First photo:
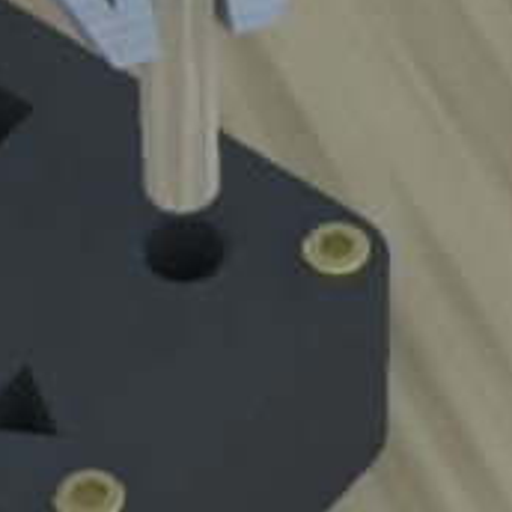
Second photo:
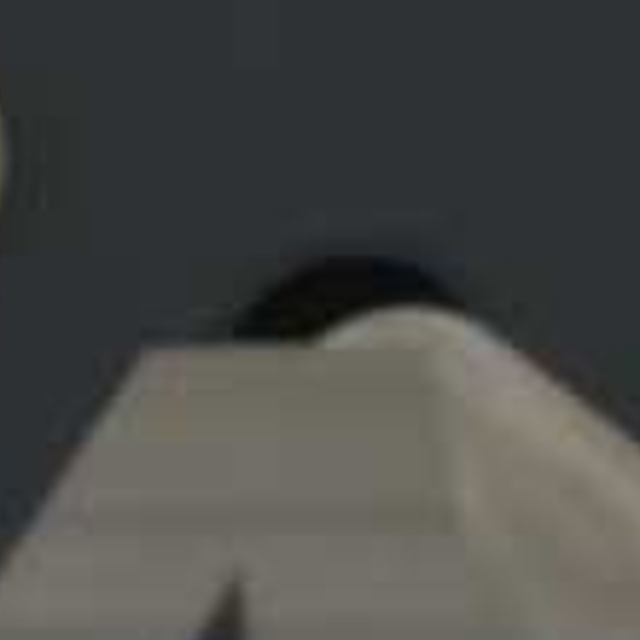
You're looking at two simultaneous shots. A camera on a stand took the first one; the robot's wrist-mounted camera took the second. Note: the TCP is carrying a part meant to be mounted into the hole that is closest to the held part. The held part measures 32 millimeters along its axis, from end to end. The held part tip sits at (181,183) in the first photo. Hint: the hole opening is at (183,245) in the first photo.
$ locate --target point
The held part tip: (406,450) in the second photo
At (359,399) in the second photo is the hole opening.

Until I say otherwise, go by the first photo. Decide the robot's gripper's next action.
It's lined up and straight, so push it straight in.
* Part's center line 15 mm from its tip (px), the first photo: (178,86)
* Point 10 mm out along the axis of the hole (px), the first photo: (181,182)
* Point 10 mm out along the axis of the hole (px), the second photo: (405,455)
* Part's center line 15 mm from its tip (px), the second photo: (504,567)
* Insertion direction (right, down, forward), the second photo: [0.00, -0.24, 0.97]
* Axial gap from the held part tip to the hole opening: 10.1 mm
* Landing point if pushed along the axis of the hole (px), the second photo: (360,394)
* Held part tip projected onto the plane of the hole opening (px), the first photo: (184,246)
